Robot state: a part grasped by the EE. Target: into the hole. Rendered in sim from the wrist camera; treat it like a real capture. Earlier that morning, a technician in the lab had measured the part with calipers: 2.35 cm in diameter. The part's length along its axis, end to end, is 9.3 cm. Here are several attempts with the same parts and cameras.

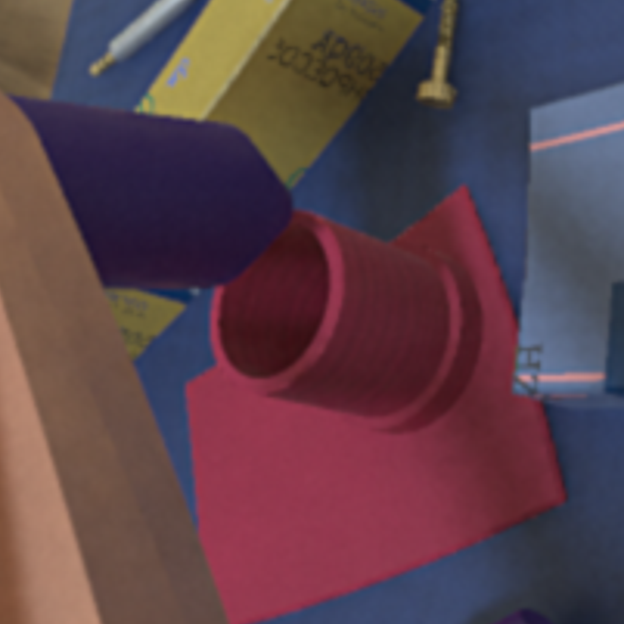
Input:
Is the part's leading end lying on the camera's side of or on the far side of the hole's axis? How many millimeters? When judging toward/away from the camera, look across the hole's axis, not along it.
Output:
4.7 mm to the far side
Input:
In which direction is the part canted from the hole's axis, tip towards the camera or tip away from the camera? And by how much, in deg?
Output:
8° away
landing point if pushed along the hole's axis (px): (281, 210)

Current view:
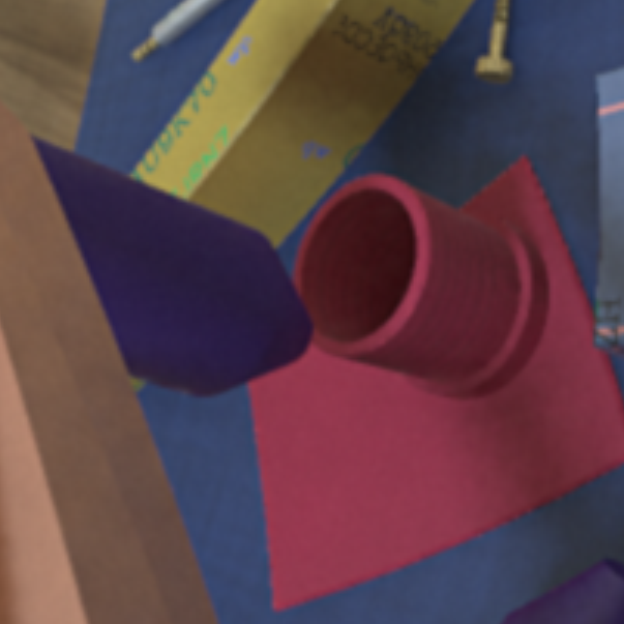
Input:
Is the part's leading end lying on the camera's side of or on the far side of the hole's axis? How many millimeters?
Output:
3.3 mm to the camera's side
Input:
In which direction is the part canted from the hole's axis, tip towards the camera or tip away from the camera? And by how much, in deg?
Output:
4° towards
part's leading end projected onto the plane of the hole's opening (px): (343, 350)

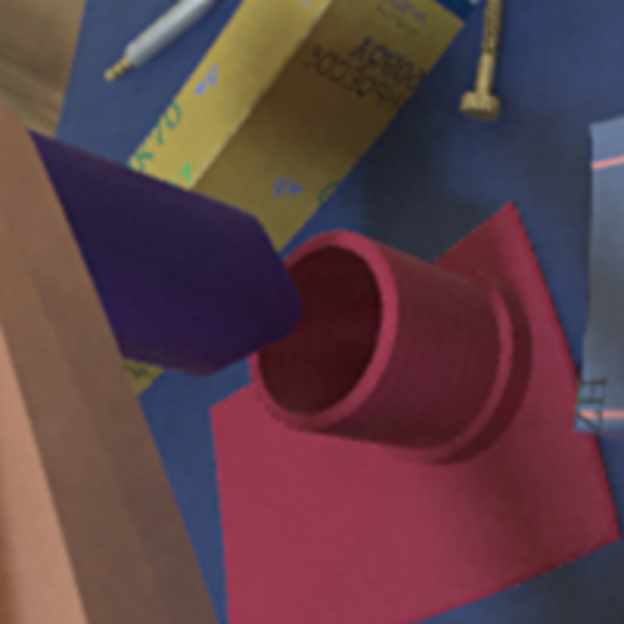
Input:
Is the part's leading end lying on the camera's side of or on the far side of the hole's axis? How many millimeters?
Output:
7.6 mm to the far side
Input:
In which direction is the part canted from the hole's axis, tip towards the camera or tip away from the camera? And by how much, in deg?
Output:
0°
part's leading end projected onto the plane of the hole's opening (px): (283, 312)

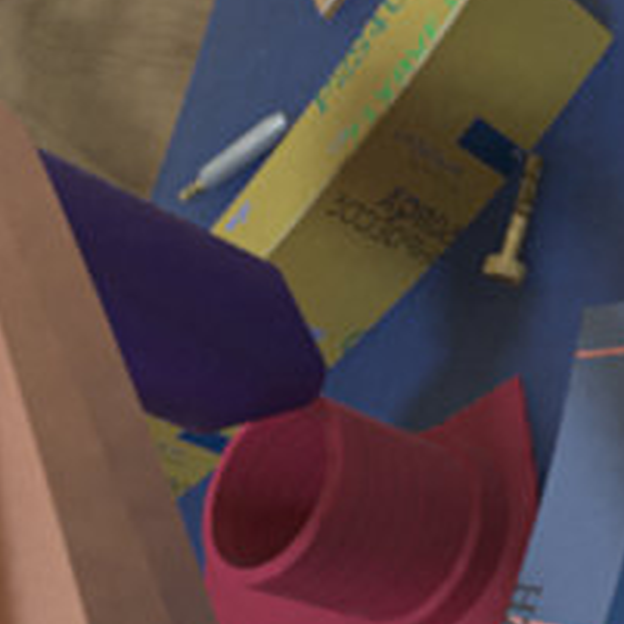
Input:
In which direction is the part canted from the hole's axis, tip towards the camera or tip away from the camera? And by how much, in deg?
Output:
0°
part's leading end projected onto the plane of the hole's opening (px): (319, 386)

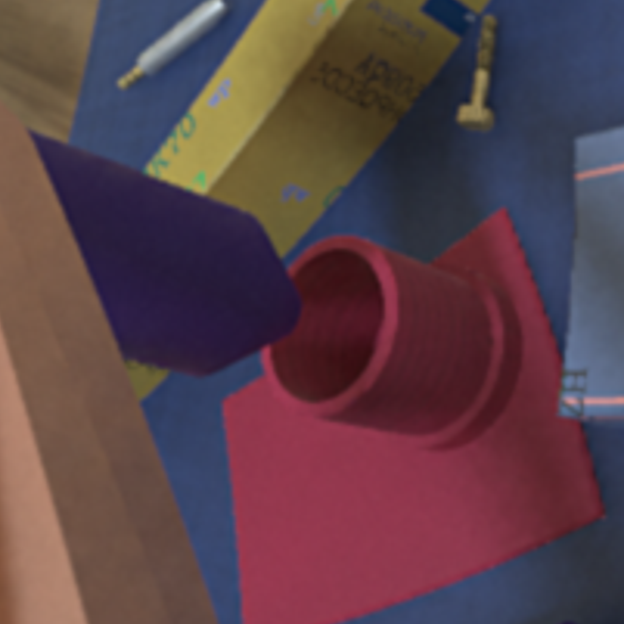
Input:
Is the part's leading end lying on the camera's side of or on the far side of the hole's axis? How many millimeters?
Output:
0.0 mm
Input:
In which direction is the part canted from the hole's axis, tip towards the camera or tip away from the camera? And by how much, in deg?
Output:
0°
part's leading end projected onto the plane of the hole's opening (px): (324, 325)

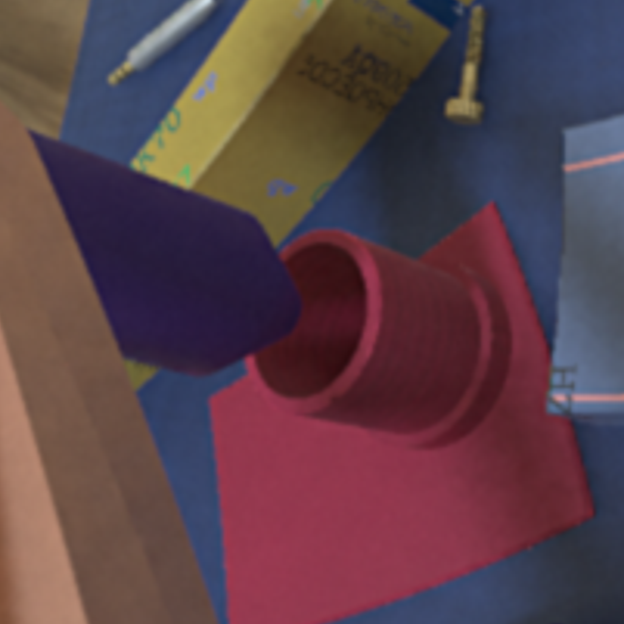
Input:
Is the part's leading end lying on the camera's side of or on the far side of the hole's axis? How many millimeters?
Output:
0.0 mm
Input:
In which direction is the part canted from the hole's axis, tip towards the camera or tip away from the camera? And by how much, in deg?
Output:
0°
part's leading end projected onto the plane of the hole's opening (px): (307, 320)

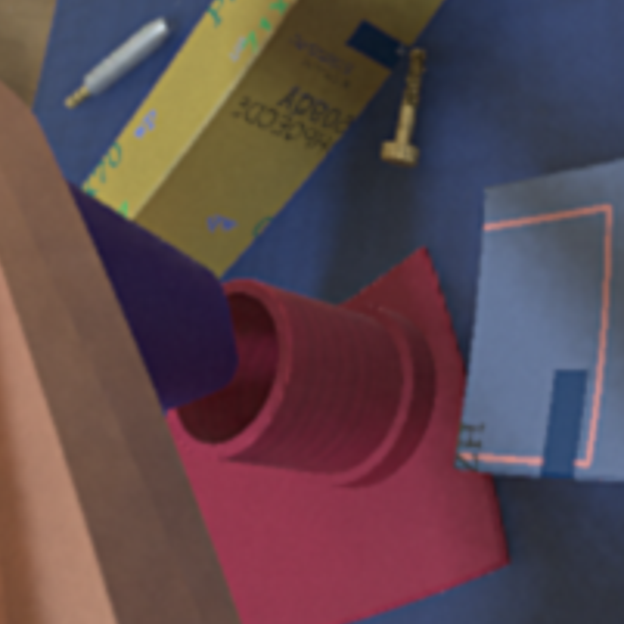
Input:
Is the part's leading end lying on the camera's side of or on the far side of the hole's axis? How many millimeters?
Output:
0.1 mm to the far side
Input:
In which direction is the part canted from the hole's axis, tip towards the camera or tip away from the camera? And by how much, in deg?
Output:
8° away
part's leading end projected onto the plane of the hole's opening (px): (222, 367)

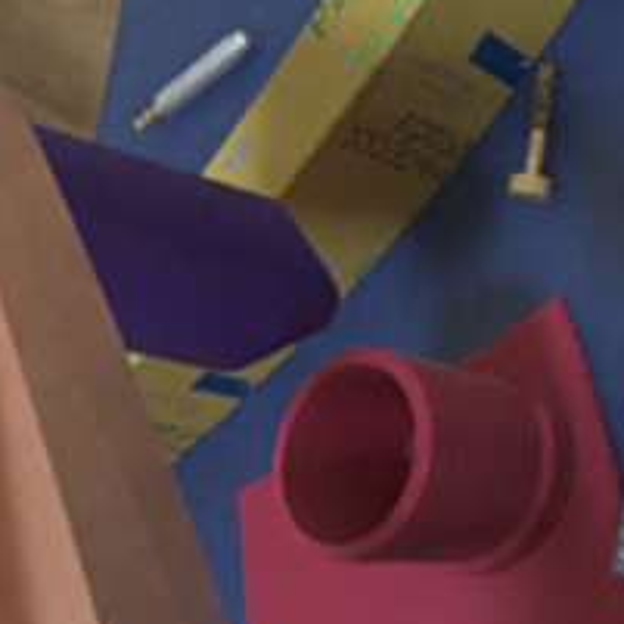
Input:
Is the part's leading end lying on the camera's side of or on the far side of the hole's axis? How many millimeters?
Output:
10.3 mm to the far side
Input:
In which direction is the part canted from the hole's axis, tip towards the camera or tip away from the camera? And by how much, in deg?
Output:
4° towards
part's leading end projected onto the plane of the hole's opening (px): (329, 306)
